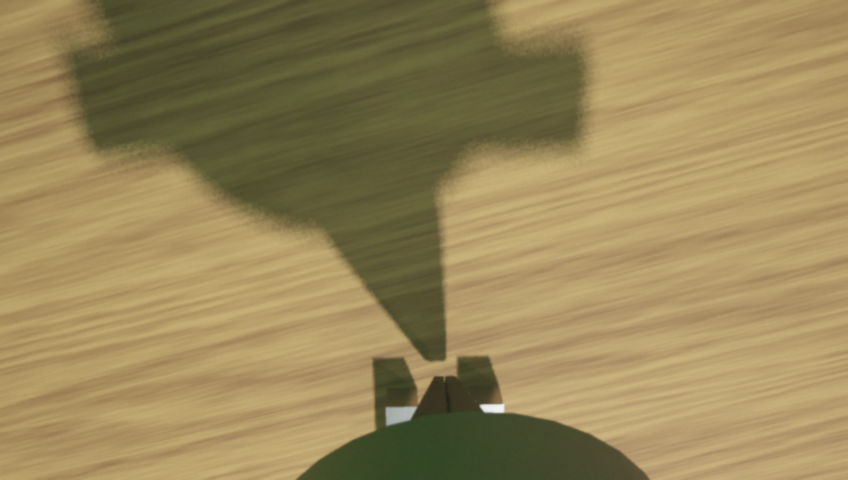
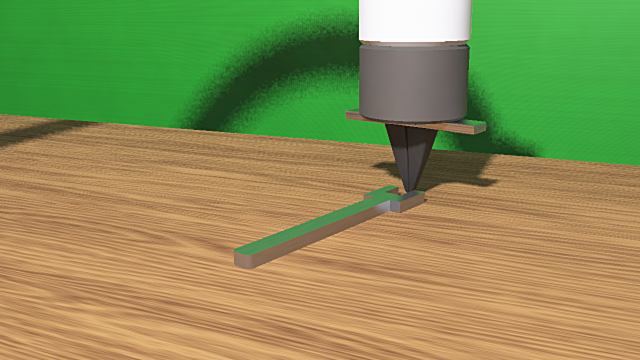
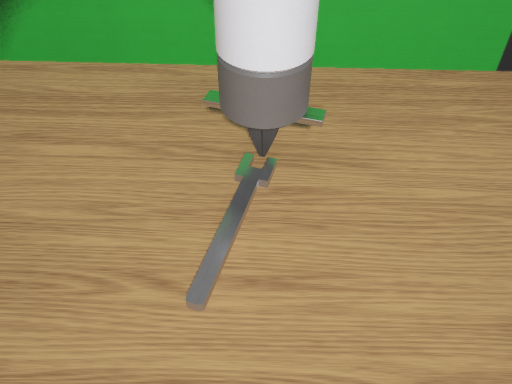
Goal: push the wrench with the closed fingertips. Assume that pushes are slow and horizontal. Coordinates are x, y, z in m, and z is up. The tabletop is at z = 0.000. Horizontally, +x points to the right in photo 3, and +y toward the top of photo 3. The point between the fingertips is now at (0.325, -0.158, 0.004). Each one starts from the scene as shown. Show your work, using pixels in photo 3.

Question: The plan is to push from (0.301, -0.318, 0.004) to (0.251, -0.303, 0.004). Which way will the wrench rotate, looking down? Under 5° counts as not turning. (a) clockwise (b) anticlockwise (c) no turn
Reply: Center of mass: (235, 215)
Path: (228, 312) to (153, 293)
Looking along the push, its line passes 0.084 m left of the center of mass.
Pushing on the left turns it clockwise.
Answer: a

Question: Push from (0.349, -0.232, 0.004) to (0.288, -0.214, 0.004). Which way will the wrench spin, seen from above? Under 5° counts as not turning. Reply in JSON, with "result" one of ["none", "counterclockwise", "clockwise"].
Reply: Center of mass: (235, 215)
Path: (295, 216) to (217, 199)
Looking along the push, its line passes 0.012 m right of the center of mass.
Pushing on the right turns it counterclockwise.
Answer: {"result": "counterclockwise"}
